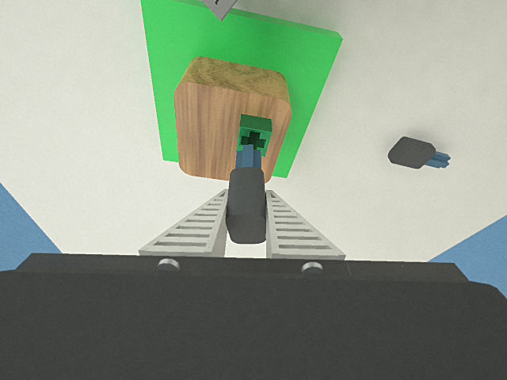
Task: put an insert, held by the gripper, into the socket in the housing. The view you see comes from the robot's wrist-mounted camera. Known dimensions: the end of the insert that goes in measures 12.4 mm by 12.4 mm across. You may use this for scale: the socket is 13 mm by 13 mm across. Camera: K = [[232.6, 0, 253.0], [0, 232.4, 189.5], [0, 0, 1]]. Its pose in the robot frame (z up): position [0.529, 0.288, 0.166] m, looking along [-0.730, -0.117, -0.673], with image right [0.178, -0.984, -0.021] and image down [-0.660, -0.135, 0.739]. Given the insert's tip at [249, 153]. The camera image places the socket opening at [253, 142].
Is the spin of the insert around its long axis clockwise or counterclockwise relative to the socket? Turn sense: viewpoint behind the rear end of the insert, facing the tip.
Counterclockwise

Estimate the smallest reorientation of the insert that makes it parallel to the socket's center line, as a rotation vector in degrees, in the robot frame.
[-1, 2, 0]

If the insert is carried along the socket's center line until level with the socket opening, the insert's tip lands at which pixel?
[249, 145]

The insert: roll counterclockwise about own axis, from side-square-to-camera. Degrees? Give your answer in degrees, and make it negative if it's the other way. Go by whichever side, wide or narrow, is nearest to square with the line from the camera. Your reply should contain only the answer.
+6.5

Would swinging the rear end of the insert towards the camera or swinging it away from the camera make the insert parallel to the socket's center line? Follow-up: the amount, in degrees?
Towards, 1.8°

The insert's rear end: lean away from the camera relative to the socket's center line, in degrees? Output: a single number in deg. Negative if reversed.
+1.8

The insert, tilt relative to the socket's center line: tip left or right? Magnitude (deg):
Left, 1.0°

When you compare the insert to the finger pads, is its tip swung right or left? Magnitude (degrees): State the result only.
Left, 0.9°

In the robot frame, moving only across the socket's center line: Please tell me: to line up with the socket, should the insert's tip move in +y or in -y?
-y

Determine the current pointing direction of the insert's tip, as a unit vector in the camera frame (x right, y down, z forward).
[0.00, -0.76, 0.65]

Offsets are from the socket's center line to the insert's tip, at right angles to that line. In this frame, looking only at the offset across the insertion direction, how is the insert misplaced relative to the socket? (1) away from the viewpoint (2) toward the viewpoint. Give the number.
1

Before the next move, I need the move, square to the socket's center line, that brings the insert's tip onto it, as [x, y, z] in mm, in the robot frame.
[1.9, -1.7, 0.0]

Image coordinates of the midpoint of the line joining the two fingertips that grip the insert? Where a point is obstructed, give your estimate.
[248, 193]

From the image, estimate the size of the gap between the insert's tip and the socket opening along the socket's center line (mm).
7.2 mm

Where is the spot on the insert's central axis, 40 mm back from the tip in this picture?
[247, 217]
